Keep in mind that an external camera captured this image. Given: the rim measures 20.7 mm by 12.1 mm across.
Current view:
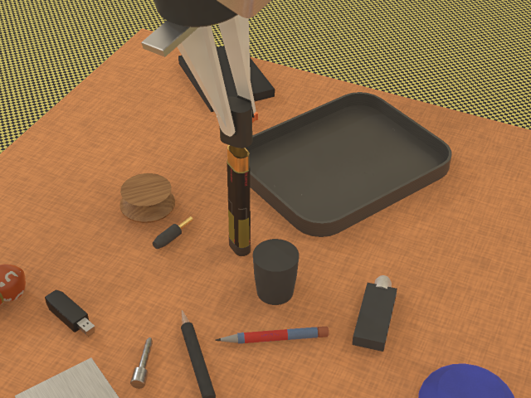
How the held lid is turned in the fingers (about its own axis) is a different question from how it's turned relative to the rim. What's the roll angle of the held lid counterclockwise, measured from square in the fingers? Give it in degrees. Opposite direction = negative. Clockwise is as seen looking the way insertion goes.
8
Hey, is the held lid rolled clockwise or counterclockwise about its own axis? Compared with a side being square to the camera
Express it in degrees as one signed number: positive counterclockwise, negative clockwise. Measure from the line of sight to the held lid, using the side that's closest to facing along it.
-32
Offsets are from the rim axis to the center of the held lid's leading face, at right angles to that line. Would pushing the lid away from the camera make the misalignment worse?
Yes
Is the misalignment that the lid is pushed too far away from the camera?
Yes
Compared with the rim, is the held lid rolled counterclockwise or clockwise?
Counterclockwise
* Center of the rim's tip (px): [238, 150]
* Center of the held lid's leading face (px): [236, 140]
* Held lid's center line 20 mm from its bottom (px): [235, 118]
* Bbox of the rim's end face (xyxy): [227, 142, 249, 158]
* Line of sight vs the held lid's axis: 54°
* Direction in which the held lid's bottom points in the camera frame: [0.01, 0.77, 0.64]
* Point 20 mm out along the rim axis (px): [237, 129]
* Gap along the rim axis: 8.3 mm
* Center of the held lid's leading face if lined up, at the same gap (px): [238, 141]
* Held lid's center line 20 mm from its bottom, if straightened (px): [235, 118]
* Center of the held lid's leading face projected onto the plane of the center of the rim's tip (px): [236, 148]
